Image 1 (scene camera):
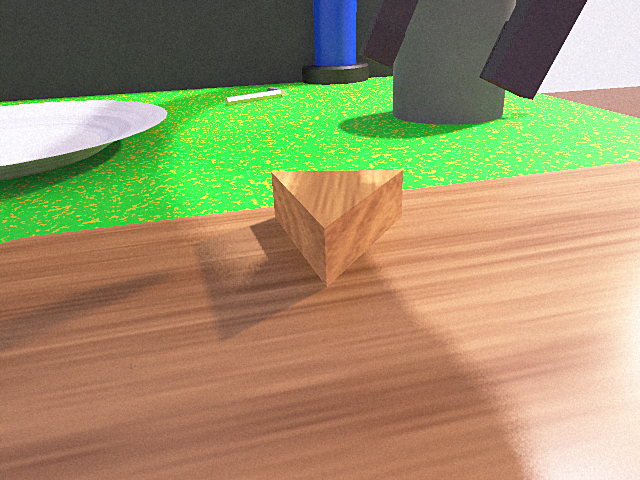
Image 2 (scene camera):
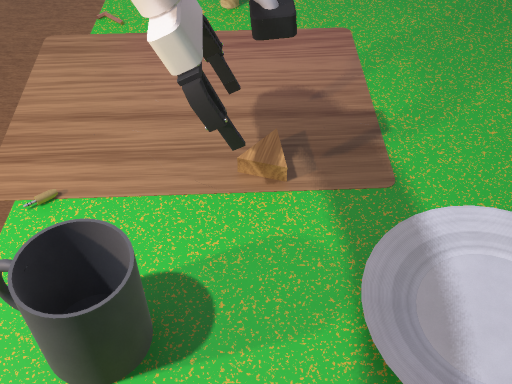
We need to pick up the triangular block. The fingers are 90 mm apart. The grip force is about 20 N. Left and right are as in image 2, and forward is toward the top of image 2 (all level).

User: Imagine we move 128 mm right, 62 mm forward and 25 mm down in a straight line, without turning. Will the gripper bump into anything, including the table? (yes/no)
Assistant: no
